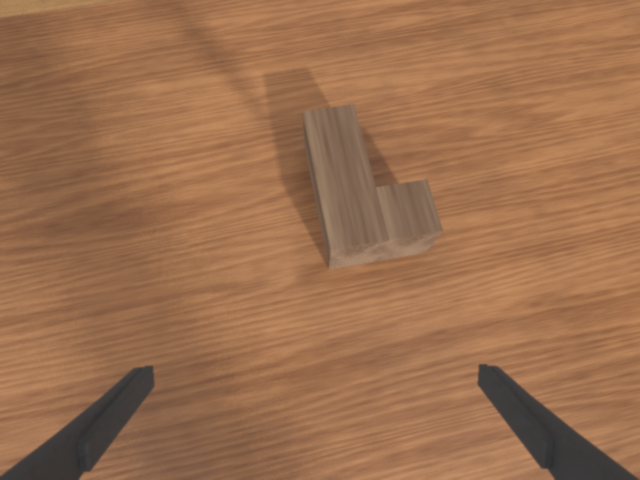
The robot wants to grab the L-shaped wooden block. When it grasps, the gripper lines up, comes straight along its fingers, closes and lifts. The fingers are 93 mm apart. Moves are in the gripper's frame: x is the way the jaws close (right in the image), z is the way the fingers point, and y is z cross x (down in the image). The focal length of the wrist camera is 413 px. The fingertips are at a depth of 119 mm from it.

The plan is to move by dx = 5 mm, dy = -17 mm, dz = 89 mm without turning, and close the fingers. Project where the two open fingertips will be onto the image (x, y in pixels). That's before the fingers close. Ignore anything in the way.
(231, 255) and (419, 255)

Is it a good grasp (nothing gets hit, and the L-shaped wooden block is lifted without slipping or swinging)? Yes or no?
No

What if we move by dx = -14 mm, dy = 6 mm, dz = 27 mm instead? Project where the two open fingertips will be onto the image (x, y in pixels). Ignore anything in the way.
(145, 355) and (408, 354)

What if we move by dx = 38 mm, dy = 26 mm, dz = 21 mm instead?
(291, 414) and (557, 413)

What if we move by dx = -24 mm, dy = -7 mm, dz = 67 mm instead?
(158, 287) and (367, 286)
